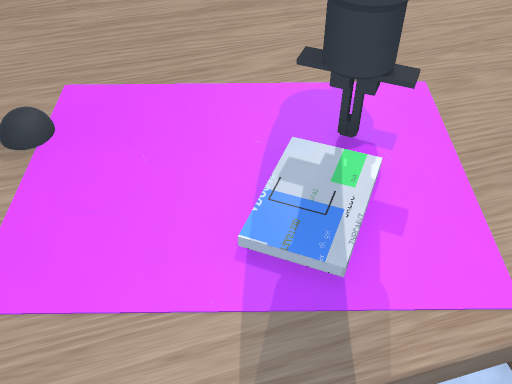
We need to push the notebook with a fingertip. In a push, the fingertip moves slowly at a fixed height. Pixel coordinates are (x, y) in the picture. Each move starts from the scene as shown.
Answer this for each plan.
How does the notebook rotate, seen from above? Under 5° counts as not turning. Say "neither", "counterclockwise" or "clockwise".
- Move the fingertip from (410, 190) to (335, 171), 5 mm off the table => counterclockwise
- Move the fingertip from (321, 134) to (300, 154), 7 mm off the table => counterclockwise
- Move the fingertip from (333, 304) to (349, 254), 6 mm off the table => counterclockwise
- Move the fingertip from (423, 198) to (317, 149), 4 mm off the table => counterclockwise
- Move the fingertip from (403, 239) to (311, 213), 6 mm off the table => clockwise
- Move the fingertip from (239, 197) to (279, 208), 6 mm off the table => counterclockwise
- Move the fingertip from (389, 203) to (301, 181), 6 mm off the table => counterclockwise
